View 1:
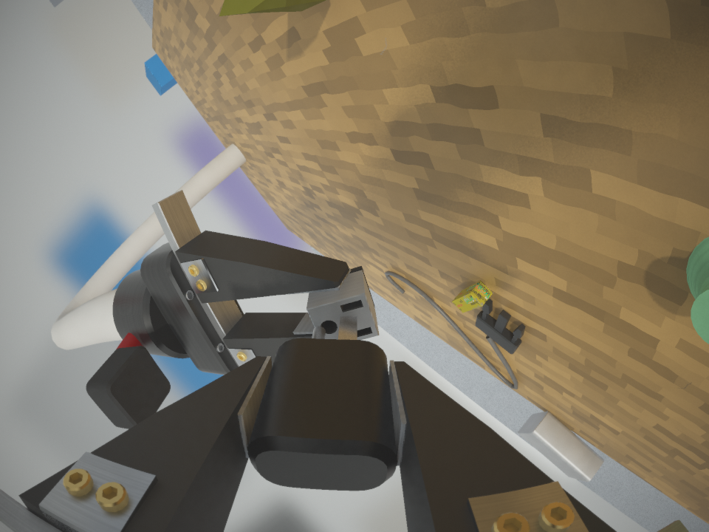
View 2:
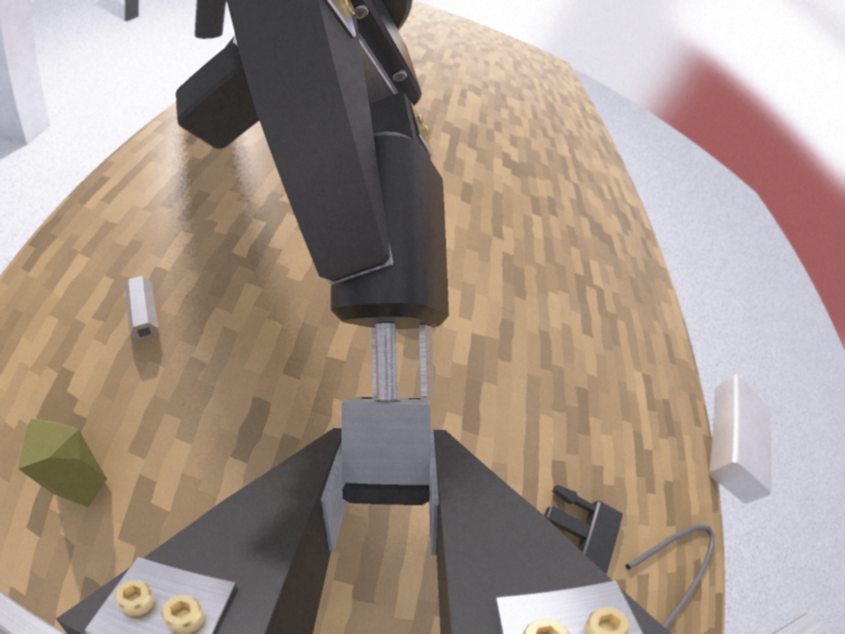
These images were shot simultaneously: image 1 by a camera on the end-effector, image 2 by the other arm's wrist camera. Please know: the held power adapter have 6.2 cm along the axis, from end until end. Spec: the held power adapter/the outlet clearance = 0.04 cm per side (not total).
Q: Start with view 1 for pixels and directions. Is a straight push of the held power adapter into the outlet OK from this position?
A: No. Swing the held power adapter's rear end 3° right, pivoting on its leading end. Turn it 18° counterclockwise, as seen from its rear end. Move the held power adapter 3 mm right and 3 mm towards the camera. Then slide it straight in.
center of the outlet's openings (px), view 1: (343, 323)
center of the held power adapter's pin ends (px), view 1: (334, 331)
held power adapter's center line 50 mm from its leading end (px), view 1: (324, 437)
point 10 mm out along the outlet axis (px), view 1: (343, 339)
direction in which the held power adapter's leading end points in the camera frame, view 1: [0.01, -0.40, 0.92]
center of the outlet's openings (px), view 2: (389, 399)
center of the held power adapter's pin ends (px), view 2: (396, 398)
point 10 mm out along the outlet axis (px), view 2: (389, 360)
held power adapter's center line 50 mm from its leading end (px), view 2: (392, 201)
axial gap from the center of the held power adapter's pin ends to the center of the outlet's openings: 1 mm
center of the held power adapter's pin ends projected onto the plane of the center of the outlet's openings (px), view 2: (396, 400)
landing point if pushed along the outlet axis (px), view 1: (334, 330)

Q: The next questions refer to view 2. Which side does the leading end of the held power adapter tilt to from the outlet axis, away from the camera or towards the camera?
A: away
